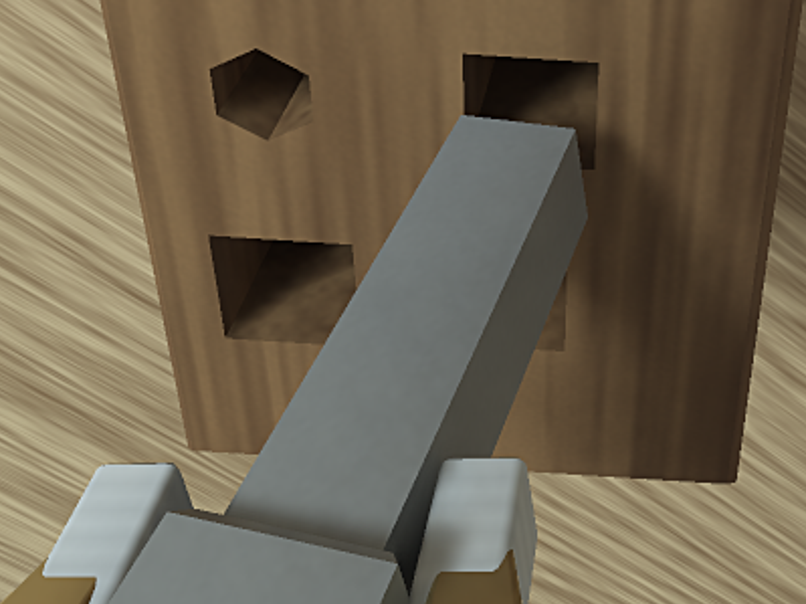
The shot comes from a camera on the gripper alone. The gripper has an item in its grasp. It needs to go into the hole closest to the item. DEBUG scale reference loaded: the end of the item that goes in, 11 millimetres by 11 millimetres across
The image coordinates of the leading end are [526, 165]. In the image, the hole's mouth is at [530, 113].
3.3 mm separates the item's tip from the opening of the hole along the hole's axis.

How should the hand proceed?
Tilt the item's tail end 11° right and 8° to the near side, pivoting on its leading end. Twist it 7° clockwise, as seen from its tail end. Move the item 0.7 mm left and 3.4 mm to the near side. Then push it straight in.
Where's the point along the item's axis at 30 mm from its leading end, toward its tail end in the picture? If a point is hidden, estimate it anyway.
[378, 465]
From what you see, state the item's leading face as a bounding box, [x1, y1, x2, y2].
[461, 113, 588, 215]
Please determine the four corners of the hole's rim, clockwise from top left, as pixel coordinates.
[462, 53], [599, 62], [594, 170], [465, 161]
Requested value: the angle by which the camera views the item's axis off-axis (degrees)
49°
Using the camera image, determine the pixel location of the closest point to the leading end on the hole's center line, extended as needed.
[525, 135]
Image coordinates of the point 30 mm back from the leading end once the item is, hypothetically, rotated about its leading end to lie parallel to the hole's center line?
[463, 453]
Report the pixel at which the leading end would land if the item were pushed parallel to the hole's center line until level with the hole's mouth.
[531, 142]
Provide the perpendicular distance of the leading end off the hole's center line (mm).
3.5 mm
